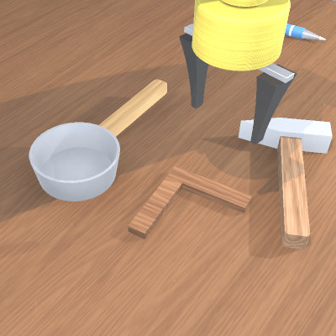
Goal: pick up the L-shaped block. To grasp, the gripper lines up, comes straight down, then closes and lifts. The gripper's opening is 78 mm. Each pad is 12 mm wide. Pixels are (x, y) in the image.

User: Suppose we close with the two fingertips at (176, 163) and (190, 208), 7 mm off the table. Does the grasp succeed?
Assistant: Yes
